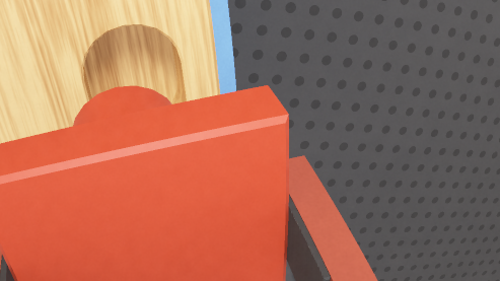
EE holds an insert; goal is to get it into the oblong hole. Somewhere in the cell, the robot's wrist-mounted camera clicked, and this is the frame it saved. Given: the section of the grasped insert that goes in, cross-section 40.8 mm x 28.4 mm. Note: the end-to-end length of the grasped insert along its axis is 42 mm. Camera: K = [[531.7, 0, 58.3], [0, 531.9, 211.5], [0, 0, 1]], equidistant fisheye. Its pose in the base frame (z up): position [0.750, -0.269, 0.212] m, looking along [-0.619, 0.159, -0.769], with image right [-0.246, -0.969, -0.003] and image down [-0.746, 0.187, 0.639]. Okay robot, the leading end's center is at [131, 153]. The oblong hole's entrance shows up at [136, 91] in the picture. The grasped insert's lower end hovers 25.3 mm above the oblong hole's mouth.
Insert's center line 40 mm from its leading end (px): [152, 261]
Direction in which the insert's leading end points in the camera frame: [0.00, -0.63, 0.77]
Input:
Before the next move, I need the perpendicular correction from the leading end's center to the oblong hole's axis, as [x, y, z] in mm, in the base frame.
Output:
[4.3, -5.3, 0.0]
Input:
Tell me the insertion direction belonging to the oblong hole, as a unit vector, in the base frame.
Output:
[0.00, 0.00, -1.00]
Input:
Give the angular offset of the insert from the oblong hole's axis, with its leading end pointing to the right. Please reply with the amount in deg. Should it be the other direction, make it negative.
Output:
-1
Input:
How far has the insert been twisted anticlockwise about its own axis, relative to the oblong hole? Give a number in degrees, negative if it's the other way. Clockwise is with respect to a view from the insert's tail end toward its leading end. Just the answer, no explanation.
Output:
1
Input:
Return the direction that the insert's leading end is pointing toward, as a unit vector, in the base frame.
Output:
[0.00, 0.01, -1.00]
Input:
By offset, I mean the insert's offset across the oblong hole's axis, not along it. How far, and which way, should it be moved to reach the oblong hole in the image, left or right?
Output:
5.4 mm right
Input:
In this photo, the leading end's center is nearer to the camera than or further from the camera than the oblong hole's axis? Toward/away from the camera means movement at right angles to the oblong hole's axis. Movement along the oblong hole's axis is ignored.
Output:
Further
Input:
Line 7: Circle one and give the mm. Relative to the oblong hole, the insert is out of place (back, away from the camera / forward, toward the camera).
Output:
Back, away from the camera, 4.1 mm
